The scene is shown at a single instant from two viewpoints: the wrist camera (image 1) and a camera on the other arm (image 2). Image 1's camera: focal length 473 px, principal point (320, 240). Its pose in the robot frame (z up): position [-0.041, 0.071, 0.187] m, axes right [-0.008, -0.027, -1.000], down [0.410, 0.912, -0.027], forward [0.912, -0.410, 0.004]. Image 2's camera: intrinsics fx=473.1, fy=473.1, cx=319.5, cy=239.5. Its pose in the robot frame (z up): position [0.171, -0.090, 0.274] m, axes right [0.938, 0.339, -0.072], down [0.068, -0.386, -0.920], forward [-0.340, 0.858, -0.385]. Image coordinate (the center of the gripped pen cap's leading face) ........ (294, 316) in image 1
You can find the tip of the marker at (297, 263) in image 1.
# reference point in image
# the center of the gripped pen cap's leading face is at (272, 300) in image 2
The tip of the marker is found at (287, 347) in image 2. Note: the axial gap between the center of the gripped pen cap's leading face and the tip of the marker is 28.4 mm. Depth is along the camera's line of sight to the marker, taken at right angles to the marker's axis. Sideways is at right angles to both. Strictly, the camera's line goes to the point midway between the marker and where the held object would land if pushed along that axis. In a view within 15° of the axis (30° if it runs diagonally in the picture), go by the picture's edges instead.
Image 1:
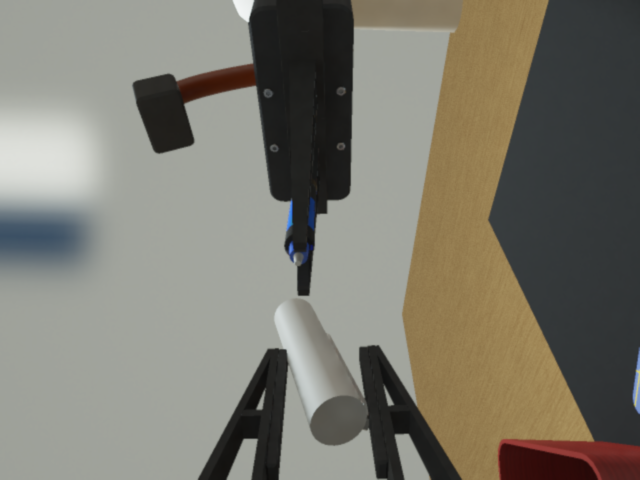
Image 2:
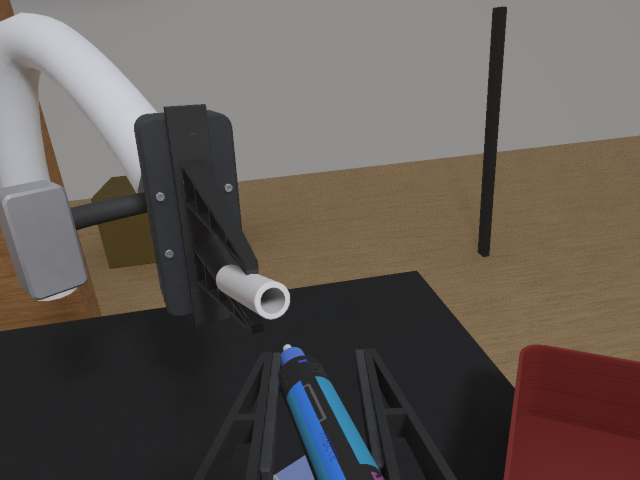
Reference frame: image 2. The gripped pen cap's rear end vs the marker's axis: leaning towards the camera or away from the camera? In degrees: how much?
Away, 11 deg

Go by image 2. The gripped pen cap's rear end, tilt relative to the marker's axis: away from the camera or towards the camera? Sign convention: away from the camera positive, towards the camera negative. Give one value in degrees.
+11

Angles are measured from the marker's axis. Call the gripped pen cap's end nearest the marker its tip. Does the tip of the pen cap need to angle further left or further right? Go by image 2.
Further left

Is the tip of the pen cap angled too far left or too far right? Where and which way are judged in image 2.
Too far right
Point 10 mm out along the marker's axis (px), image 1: (296, 278)
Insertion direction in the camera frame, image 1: [0.00, -0.46, 0.89]
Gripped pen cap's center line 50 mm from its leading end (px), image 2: (231, 279)
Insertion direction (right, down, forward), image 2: [0.31, 0.33, -0.89]
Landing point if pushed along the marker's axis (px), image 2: (295, 346)
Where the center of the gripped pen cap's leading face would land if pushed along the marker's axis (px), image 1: (298, 269)

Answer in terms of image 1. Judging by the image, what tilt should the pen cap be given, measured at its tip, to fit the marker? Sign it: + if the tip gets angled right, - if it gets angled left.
13°

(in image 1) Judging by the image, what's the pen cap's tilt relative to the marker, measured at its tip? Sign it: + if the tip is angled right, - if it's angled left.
-13°
